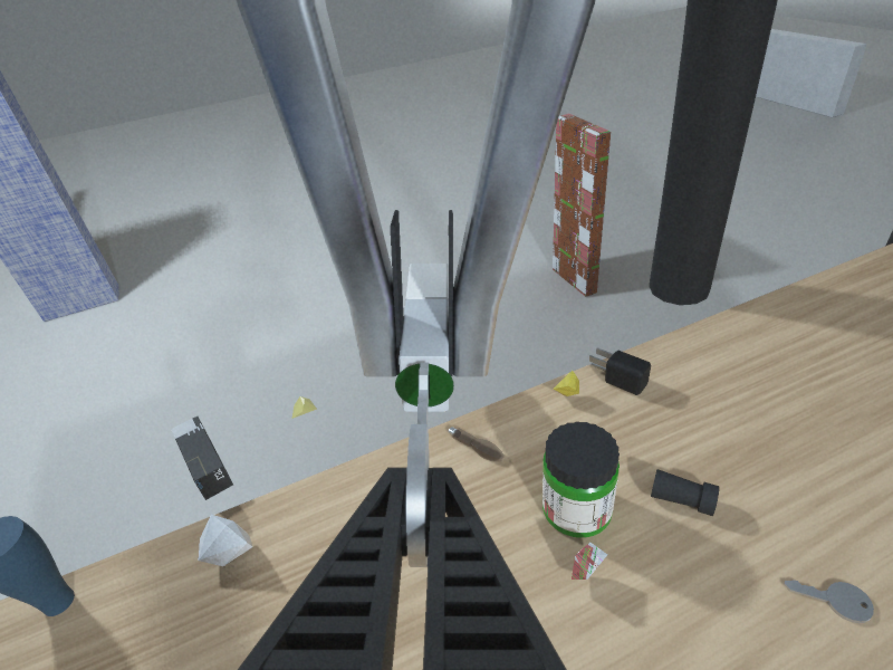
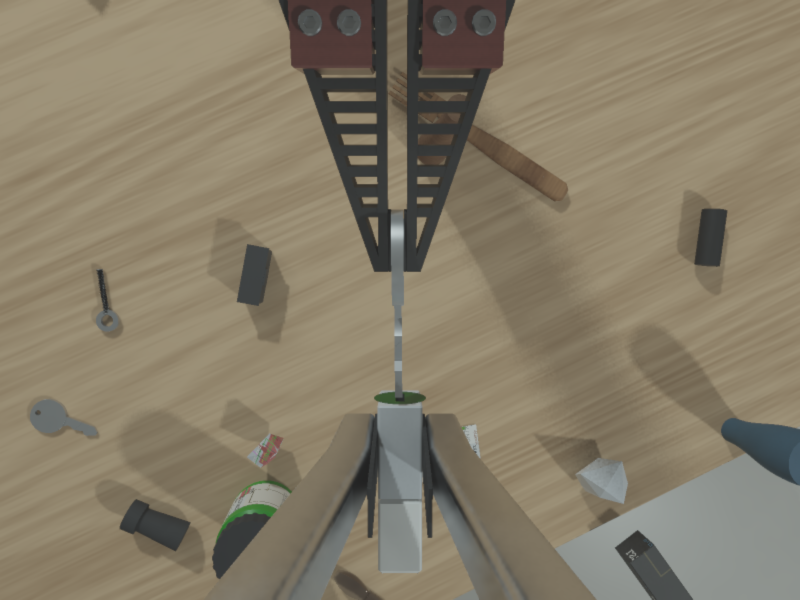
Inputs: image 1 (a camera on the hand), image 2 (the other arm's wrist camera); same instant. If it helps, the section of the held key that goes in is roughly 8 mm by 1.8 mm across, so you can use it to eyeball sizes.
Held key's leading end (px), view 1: (424,366)
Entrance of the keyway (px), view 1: (424,385)
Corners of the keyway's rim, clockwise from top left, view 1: (418,372), (429,372), (430,399), (419,399)
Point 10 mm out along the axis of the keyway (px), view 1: (423,416)
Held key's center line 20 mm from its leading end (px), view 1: (421,431)
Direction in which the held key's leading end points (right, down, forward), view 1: [-0.01, -0.60, 0.80]
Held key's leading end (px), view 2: (398,396)
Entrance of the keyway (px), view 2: (400,397)
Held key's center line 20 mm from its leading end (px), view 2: (398,317)
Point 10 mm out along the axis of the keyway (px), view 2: (400,360)
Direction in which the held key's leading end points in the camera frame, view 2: [0.01, 1.00, 0.08]
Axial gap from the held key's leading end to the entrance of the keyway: 2.4 mm
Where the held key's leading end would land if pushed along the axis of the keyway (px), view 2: (398,405)
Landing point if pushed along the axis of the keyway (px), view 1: (425,359)

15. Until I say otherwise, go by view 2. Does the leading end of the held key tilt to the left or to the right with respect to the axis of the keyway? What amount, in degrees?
0°

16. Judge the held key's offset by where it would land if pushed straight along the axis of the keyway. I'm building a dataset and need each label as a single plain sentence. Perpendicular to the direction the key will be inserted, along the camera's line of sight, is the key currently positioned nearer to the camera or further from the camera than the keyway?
It is positioned nearer to the camera.

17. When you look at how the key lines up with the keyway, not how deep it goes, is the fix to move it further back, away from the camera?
Yes

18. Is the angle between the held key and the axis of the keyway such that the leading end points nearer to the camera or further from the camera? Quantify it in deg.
1° further

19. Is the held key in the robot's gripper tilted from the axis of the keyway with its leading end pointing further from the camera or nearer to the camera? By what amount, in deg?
1° further
